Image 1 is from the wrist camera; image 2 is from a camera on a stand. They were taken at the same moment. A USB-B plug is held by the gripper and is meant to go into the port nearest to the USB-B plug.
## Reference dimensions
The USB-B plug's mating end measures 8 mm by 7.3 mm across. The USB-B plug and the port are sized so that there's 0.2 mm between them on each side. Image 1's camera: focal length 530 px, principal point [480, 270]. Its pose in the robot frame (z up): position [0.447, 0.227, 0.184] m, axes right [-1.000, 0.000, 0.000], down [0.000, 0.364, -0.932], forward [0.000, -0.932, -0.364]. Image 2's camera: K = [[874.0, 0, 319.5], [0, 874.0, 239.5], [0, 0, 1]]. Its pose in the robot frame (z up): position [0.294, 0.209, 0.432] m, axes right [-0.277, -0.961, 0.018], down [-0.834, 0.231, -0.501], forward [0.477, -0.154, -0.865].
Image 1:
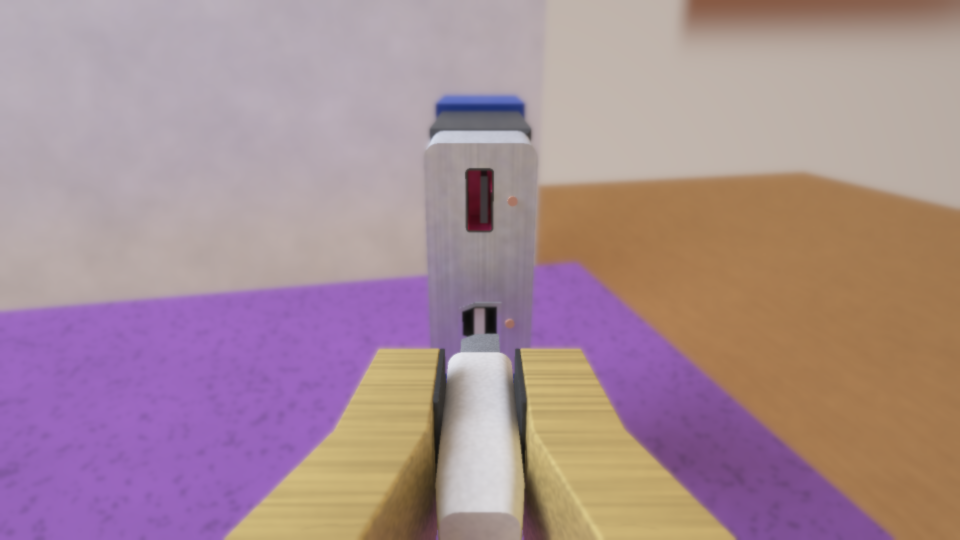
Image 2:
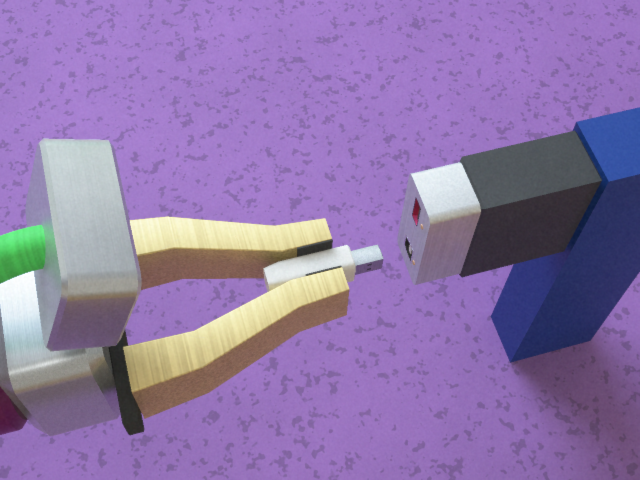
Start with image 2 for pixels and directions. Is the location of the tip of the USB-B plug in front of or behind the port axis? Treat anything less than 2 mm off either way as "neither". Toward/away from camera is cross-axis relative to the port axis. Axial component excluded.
neither
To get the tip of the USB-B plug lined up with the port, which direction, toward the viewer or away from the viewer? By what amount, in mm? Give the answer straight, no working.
Toward, 0.1 mm
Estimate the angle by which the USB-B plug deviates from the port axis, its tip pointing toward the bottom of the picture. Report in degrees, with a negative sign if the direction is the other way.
0
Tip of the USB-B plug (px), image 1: [479, 351]
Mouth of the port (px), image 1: [479, 323]
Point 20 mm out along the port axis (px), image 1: [479, 373]
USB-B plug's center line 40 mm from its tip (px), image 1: [479, 509]
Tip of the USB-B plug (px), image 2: [380, 255]
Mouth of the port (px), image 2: [408, 248]
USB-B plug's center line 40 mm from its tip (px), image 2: [282, 279]
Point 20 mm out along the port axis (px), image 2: [360, 260]
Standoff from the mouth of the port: 11.9 mm
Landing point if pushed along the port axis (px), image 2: [408, 248]
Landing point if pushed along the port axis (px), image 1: [479, 323]
